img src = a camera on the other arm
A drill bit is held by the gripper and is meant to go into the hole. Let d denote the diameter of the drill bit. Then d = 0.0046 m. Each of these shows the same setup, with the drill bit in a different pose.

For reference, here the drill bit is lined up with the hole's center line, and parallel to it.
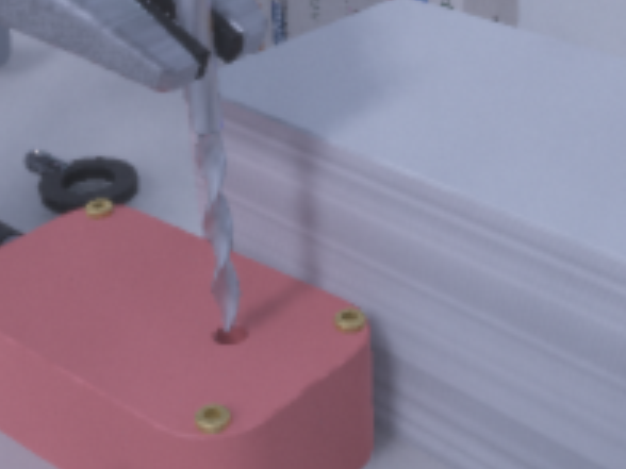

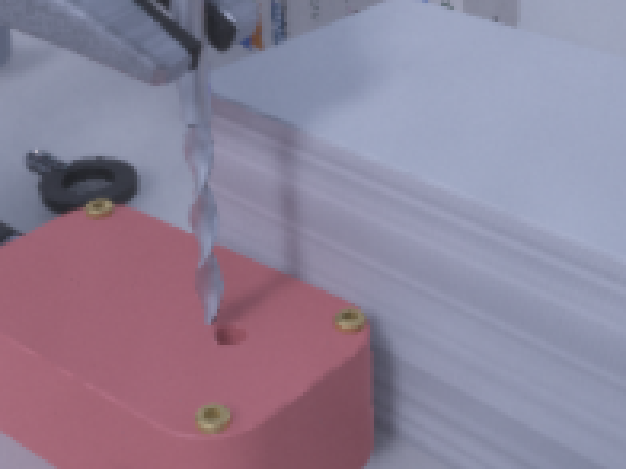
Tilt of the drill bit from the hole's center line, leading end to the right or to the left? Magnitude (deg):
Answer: left, 2.5°

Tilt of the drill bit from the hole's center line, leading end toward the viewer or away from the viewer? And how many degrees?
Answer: toward, 2.8°
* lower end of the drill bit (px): (210, 317)
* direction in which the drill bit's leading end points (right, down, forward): [0.01, 0.84, 0.54]
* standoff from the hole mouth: 1.6 mm

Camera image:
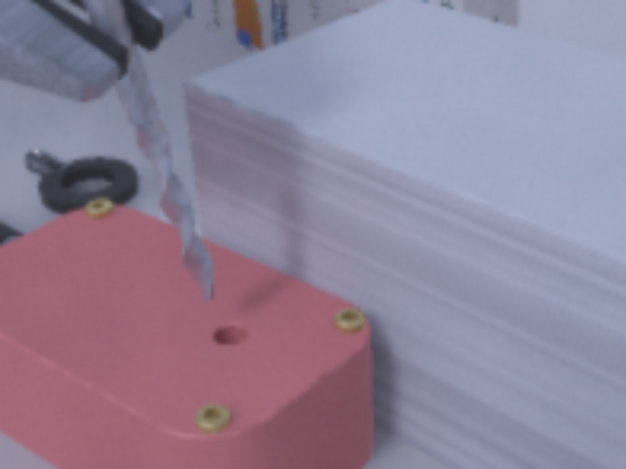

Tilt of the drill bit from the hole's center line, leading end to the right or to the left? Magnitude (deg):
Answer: right, 9.7°

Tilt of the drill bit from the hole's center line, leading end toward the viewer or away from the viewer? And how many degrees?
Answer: away, 8.2°
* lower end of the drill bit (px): (208, 293)
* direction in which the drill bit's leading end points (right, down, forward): [0.19, 0.69, 0.70]
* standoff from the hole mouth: 6.6 mm

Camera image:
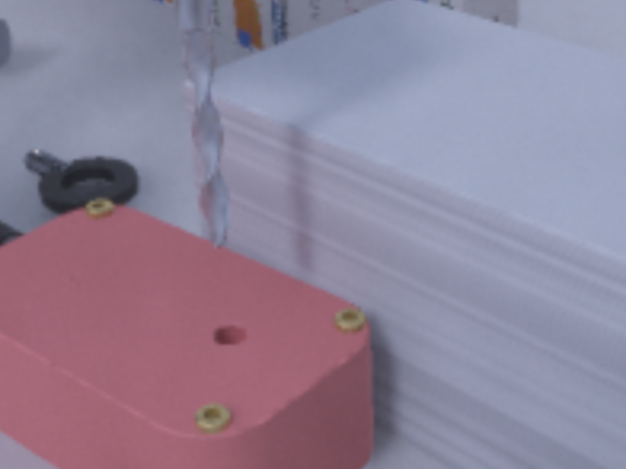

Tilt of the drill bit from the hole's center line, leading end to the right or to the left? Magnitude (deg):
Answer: 0.0°

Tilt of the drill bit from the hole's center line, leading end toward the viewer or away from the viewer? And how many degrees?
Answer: 0.0°
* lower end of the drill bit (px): (219, 239)
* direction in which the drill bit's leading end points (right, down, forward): [0.04, 0.81, 0.58]
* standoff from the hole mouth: 16.5 mm

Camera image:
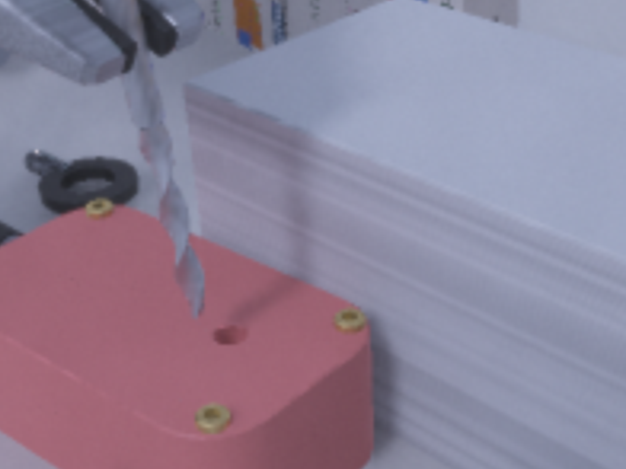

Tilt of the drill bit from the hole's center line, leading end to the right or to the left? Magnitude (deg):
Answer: right, 5.2°

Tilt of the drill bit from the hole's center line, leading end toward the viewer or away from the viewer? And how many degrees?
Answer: away, 4.7°
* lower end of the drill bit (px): (197, 309)
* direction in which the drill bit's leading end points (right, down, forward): [0.12, 0.75, 0.65]
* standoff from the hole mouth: 6.3 mm

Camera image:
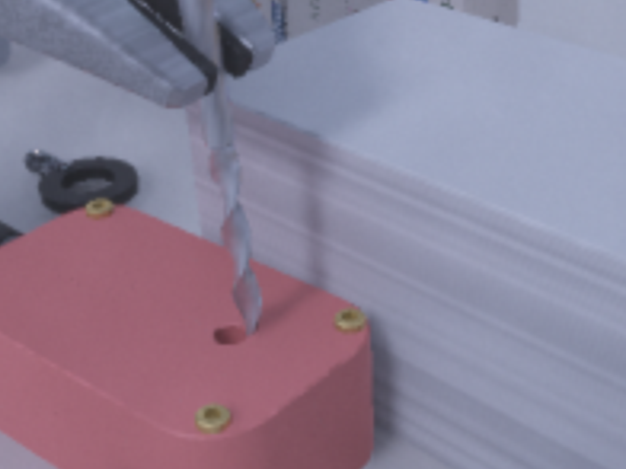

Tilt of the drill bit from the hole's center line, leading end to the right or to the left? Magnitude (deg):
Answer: right, 3.1°

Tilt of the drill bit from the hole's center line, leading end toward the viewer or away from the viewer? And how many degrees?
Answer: away, 2.3°
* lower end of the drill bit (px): (251, 327)
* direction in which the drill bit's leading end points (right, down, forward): [0.09, 0.78, 0.62]
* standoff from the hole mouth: 0.3 mm

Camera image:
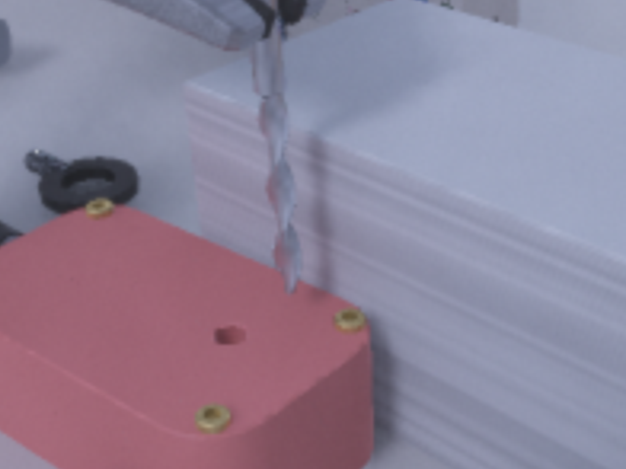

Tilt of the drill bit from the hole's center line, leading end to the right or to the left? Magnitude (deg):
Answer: right, 1.3°

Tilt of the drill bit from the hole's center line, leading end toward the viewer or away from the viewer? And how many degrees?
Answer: toward, 1.1°
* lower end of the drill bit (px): (290, 287)
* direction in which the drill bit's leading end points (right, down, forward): [0.07, 0.82, 0.57]
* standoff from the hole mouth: 4.6 mm

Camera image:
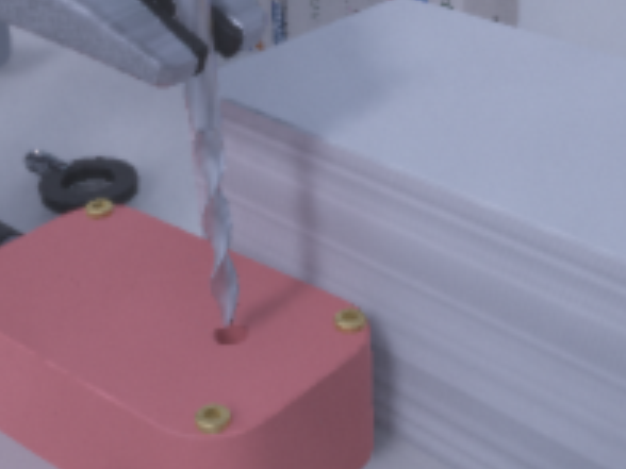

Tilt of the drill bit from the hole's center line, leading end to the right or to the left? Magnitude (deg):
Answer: left, 0.1°

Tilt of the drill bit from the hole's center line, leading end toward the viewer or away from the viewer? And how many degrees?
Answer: away, 0.3°
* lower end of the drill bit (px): (227, 319)
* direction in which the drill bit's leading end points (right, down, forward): [0.04, 0.81, 0.58]
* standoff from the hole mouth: 2.9 mm
